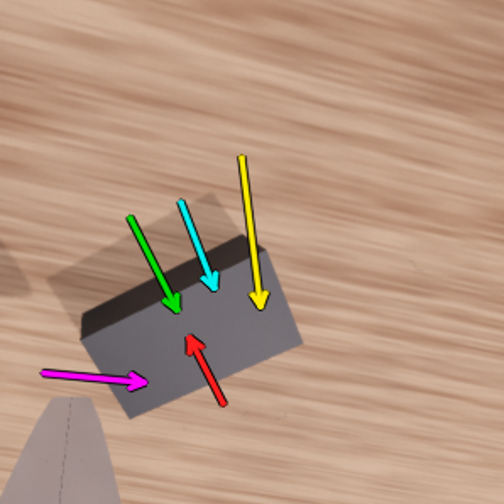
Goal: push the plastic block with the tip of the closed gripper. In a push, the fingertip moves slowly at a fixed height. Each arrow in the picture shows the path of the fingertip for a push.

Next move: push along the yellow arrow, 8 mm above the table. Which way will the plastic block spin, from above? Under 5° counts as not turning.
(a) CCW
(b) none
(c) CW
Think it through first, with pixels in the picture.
The push goes from (241, 157) to (260, 306).
In the picture, it goes mostly down.
The center of mass is at (185, 327). Projected to the push's height, it's at (182, 321).
The push's line passes right of the center of mass.
Pushing down, right of the center of mass, turns it clockwise.
Answer: c
